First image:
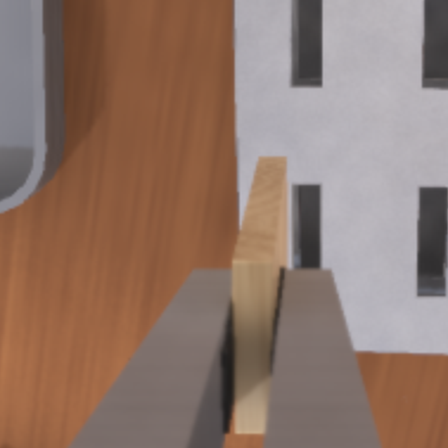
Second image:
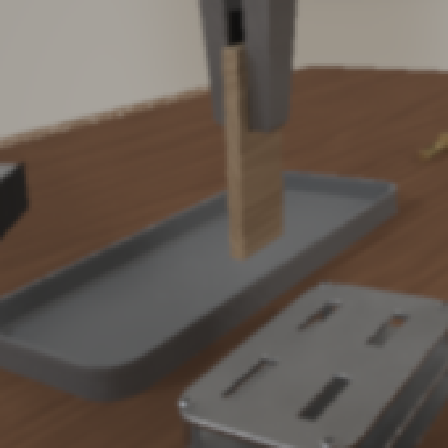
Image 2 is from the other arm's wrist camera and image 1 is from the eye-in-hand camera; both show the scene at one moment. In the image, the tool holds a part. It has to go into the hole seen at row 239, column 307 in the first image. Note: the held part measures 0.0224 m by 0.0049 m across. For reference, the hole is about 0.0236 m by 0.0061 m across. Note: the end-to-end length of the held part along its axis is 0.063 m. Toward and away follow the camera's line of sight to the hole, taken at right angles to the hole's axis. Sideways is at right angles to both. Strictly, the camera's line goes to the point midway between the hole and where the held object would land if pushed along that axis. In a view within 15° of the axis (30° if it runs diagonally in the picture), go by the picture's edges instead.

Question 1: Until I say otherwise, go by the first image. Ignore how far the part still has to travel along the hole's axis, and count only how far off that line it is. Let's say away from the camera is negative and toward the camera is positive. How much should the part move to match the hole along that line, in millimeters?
-12.1 mm

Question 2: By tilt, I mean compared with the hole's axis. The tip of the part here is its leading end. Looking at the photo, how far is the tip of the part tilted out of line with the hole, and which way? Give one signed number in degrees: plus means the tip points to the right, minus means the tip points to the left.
-4.9°

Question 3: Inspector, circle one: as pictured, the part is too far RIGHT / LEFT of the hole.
Left
